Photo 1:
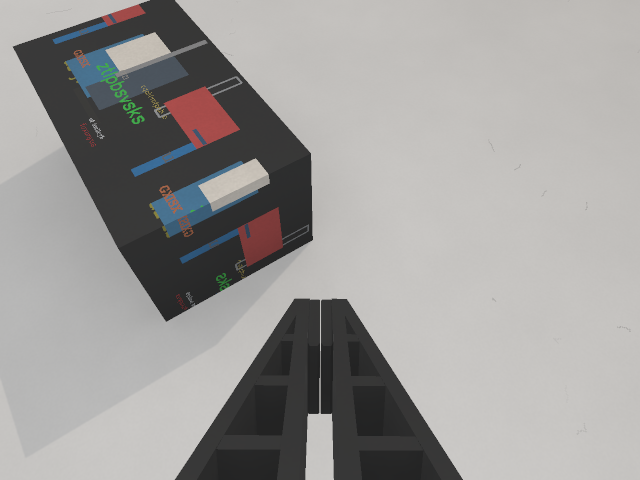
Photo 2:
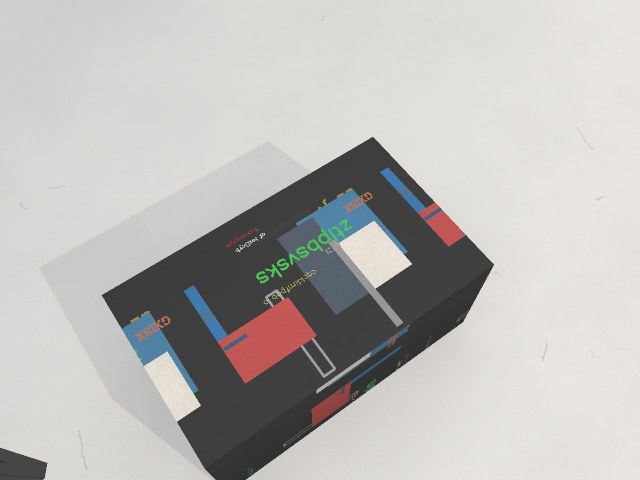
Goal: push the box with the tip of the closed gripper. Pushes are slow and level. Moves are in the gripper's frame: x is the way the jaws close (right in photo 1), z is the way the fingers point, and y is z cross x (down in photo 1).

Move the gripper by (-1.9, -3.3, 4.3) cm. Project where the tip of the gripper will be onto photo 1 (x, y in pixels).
(259, 162)

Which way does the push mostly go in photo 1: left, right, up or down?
up

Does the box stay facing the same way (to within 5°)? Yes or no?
No

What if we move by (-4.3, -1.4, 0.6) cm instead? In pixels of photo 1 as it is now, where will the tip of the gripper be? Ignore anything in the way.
(146, 265)

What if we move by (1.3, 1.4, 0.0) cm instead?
(370, 380)
